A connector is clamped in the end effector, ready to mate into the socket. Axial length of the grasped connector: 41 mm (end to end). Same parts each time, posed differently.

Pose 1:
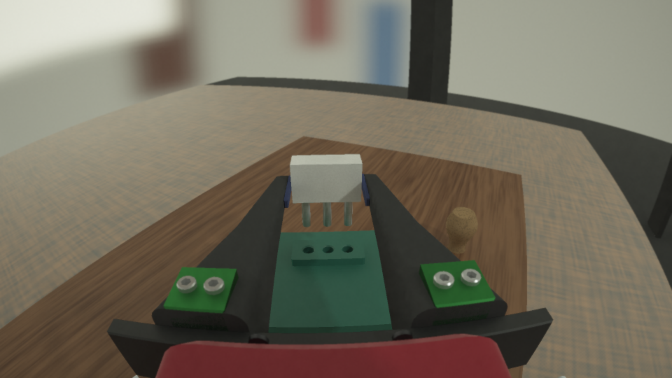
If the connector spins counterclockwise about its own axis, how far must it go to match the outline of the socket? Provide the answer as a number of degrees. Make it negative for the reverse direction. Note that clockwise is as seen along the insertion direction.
0
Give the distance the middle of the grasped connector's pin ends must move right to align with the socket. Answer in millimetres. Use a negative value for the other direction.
0.0
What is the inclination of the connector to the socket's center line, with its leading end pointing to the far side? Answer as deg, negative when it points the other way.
0

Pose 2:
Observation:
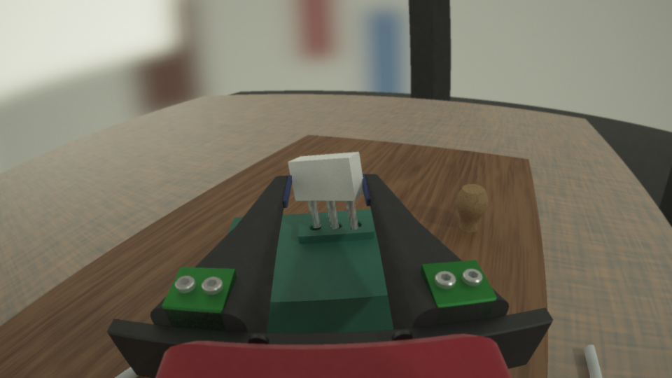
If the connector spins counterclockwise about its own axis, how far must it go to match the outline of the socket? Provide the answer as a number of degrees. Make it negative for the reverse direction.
28
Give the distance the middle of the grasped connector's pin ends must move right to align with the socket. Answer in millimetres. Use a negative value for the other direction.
0.5
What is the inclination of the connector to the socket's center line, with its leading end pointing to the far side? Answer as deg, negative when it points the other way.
-10

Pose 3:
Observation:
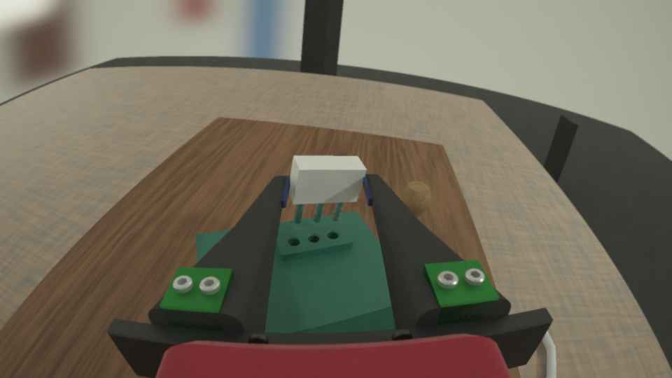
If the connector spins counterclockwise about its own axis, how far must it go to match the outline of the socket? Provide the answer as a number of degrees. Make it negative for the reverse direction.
3
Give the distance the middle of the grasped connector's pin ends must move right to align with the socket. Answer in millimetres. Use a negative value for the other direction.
-1.0
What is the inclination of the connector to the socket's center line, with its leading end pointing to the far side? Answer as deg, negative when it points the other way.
5

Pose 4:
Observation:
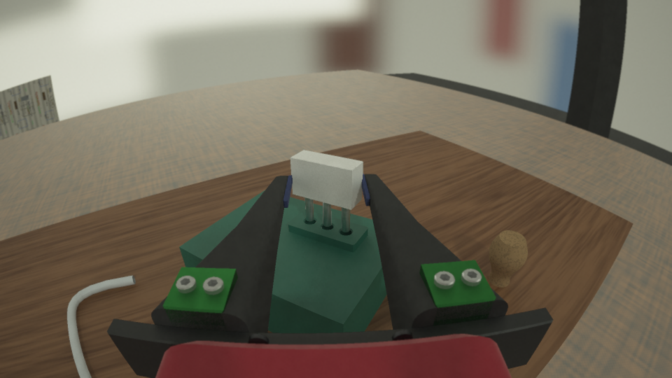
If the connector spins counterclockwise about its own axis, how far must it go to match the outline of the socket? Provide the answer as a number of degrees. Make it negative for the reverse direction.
0
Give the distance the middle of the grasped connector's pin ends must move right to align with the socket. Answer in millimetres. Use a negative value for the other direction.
0.1
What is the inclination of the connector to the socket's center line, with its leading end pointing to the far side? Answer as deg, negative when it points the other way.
0

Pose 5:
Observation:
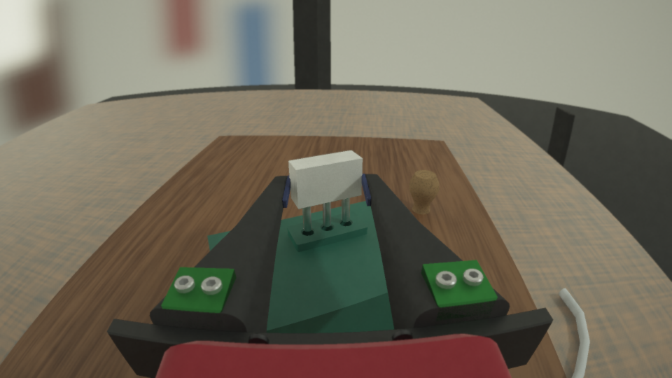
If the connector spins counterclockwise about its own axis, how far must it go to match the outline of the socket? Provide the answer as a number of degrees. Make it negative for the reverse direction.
0
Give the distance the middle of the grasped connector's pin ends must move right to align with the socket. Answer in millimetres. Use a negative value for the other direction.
0.1
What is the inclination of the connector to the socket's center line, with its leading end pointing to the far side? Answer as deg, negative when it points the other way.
0

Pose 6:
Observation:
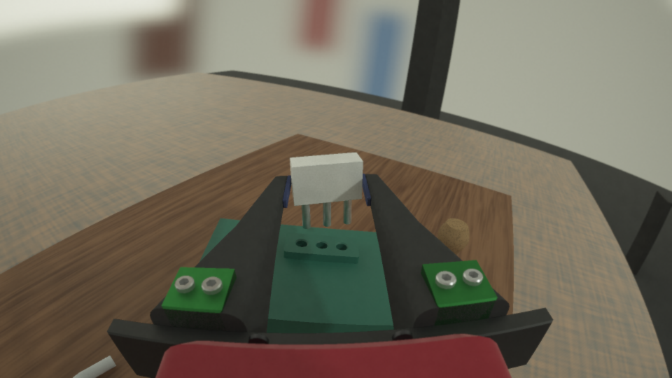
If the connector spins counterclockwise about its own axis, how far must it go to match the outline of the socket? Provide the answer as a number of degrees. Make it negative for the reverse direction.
-9
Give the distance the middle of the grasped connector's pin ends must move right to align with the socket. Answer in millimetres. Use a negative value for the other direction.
-1.7
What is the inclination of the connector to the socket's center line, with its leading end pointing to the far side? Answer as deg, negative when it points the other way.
1

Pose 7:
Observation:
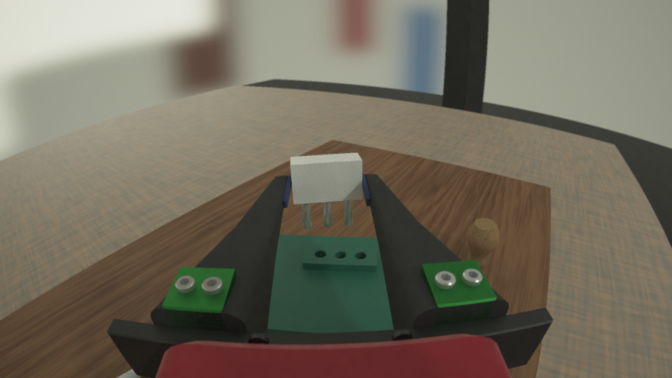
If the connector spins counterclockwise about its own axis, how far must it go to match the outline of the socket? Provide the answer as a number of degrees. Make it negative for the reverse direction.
-11
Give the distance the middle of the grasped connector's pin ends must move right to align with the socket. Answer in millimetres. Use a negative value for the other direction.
6.9
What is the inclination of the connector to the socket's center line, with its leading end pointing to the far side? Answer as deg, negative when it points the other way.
-3

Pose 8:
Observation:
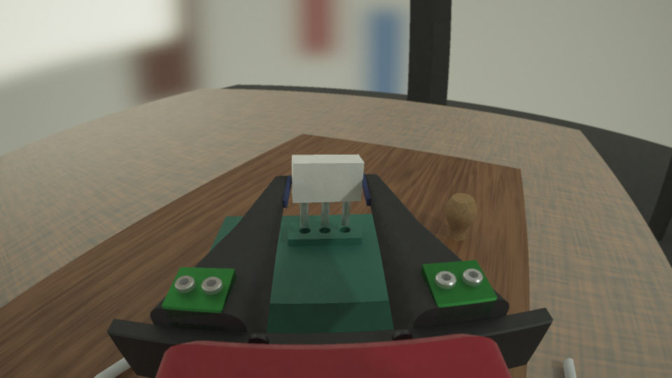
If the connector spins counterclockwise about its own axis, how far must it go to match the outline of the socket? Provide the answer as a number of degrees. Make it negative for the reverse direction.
-7
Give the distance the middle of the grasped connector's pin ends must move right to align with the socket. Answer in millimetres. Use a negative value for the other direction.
0.0
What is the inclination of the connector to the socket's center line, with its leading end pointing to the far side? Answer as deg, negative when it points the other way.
-1
